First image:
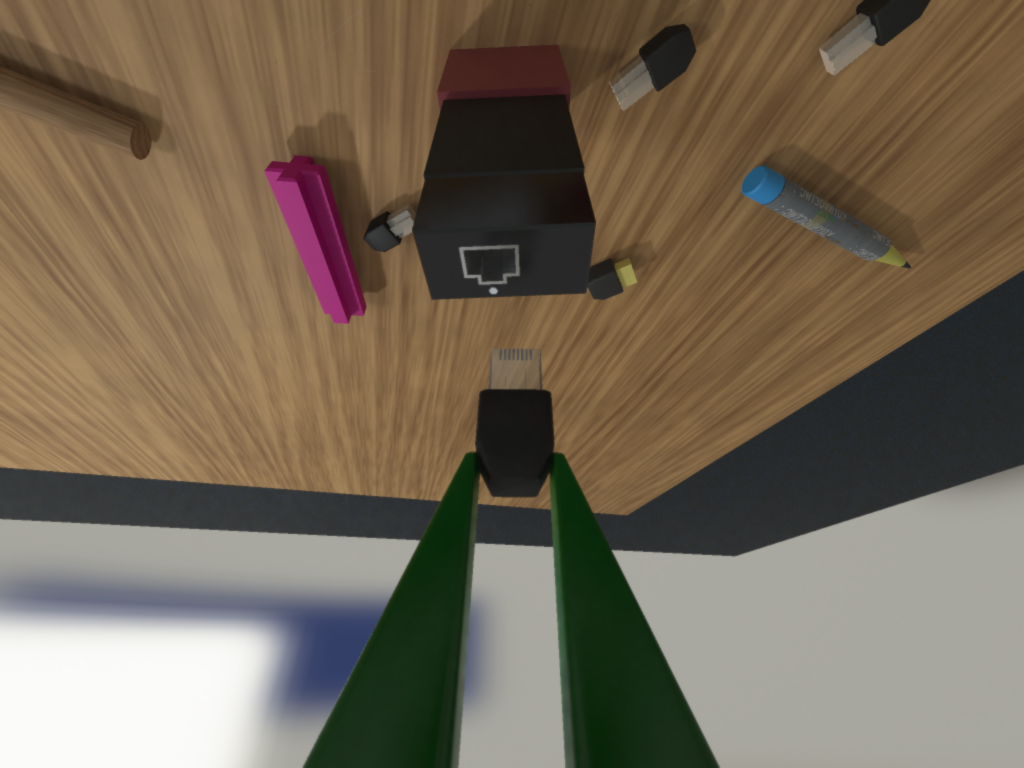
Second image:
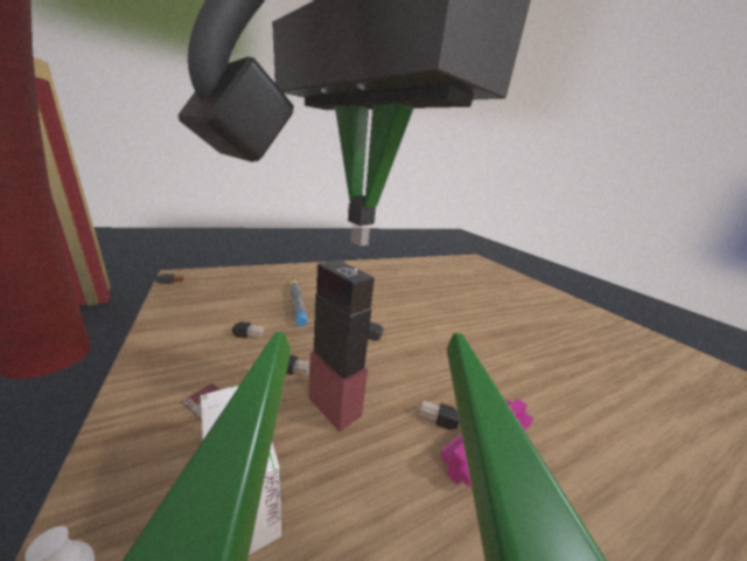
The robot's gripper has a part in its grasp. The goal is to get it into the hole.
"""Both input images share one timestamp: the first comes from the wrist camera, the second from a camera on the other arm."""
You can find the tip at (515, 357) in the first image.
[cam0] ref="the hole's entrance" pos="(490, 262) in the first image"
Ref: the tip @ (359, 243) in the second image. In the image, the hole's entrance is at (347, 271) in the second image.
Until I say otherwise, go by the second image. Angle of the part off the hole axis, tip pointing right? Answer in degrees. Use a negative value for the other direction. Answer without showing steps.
1

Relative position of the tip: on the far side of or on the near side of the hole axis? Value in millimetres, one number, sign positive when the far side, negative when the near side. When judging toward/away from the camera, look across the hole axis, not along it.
13.5

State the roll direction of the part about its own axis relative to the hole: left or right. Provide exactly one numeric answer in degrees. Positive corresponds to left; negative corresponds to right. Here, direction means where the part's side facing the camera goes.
3

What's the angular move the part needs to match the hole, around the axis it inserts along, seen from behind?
3 degrees counterclockwise

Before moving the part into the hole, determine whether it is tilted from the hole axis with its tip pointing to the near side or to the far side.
Far side

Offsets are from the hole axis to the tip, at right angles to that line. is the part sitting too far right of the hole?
yes
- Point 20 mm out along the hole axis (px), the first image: (488, 320)
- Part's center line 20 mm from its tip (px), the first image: (515, 427)
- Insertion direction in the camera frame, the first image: [-0.02, -0.80, 0.60]
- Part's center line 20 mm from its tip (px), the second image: (361, 215)
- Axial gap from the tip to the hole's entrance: 18.1 mm
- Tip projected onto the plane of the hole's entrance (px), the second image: (357, 266)
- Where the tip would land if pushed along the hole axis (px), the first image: (514, 306)
